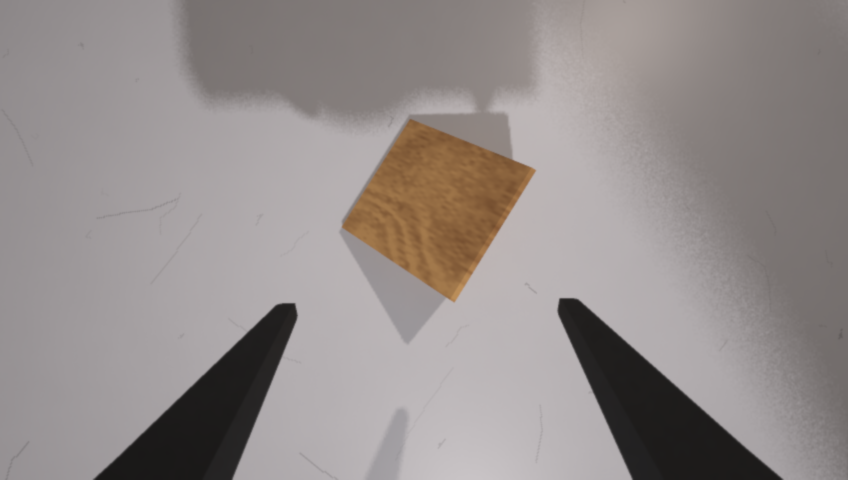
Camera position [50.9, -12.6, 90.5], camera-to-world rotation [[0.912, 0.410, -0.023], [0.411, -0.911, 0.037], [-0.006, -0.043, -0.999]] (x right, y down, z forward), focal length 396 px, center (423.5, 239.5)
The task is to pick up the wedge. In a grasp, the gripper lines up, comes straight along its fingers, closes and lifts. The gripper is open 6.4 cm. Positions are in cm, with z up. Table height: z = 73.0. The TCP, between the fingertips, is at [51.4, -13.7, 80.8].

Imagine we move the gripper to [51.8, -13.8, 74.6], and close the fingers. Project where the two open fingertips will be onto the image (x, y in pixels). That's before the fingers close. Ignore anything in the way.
[357, 294] and [516, 291]

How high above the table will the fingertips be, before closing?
1.6 cm

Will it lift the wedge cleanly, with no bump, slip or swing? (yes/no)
no
